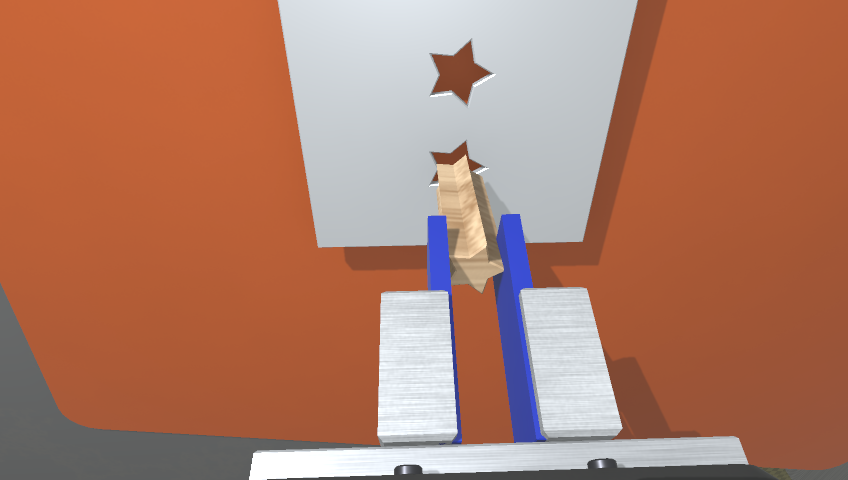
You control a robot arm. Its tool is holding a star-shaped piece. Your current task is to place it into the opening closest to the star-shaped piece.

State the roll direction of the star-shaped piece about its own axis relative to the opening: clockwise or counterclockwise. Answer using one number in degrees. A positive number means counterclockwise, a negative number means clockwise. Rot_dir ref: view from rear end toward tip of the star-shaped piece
0

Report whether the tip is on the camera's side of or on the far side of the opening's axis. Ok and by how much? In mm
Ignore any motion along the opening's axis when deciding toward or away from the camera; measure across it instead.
1 mm to the camera's side

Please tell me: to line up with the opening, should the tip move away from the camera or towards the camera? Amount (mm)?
1 mm away

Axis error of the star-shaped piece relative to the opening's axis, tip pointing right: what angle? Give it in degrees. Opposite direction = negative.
0
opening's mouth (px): (455, 168)
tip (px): (456, 176)
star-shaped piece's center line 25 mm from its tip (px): (464, 216)
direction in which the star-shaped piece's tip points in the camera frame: [-0.03, -0.58, 0.82]
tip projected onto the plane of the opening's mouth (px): (455, 166)
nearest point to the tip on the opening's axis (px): (457, 178)
